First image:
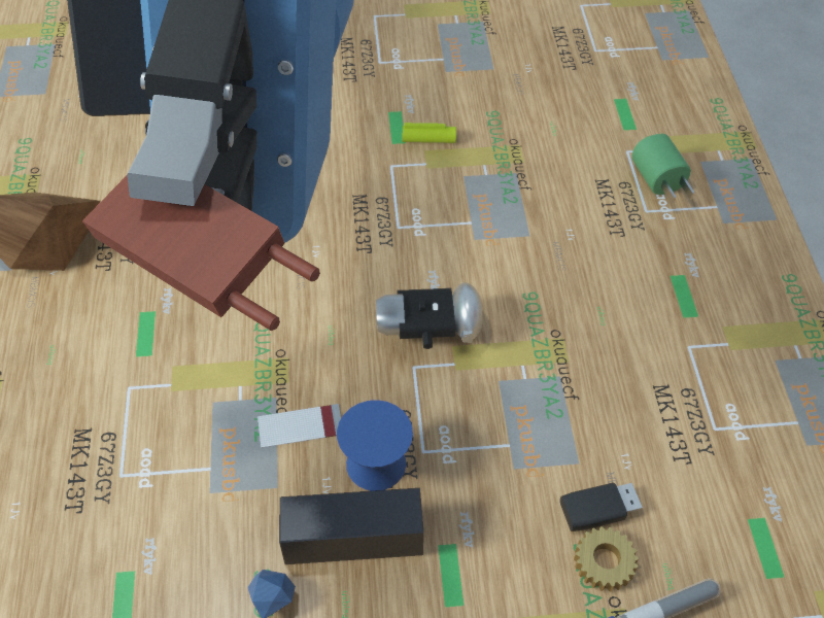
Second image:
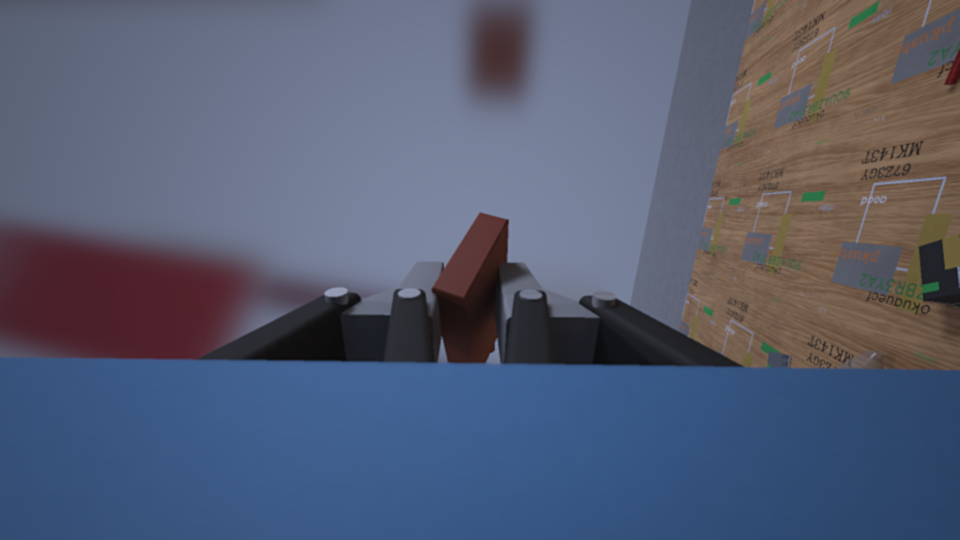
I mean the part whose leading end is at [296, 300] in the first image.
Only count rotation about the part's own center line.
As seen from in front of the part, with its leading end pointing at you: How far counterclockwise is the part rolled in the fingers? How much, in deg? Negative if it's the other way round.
+24
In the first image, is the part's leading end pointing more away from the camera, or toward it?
Toward
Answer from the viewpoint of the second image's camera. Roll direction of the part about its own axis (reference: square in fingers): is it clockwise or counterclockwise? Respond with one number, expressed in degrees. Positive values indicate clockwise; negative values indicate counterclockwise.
+24
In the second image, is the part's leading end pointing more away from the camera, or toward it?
Away
